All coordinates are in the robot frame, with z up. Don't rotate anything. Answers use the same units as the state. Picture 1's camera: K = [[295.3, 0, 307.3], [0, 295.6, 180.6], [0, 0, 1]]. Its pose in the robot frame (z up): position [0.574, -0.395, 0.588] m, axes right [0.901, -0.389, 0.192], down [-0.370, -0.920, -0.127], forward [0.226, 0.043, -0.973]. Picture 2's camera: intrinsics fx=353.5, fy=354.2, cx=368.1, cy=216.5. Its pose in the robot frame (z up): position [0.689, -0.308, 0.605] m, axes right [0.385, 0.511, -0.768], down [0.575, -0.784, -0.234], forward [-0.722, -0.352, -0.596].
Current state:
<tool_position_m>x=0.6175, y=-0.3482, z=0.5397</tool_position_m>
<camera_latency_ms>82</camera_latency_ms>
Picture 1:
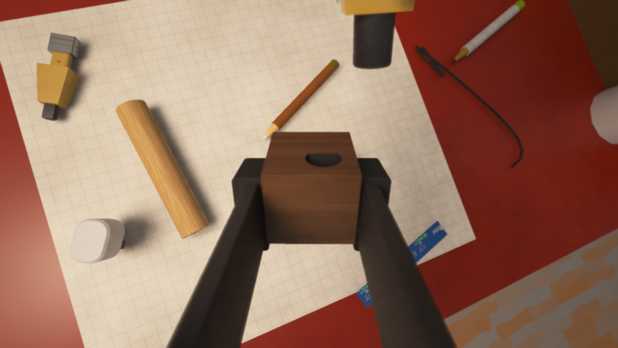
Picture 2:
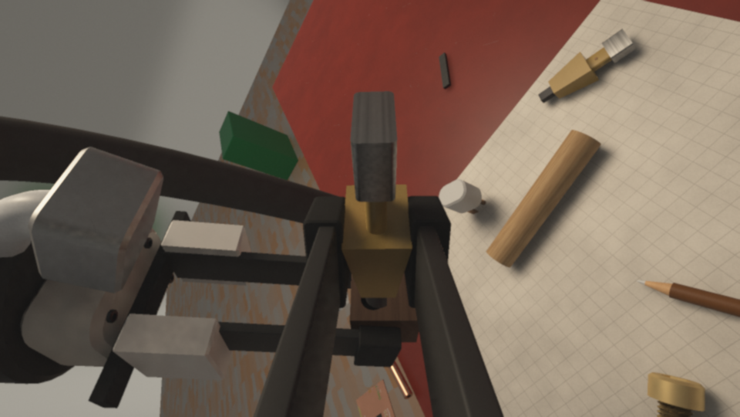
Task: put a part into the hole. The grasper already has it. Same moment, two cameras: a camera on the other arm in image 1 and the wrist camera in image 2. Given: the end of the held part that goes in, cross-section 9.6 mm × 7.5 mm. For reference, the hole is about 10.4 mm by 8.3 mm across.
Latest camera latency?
82 ms
